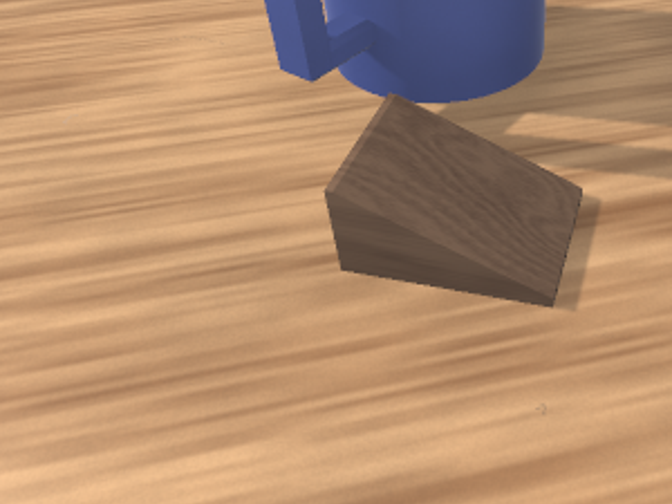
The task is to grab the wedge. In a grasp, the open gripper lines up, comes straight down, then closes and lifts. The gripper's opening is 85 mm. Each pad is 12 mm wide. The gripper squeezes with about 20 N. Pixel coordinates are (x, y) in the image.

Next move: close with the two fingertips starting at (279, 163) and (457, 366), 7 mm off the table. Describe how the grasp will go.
It slips out as the fingers close.
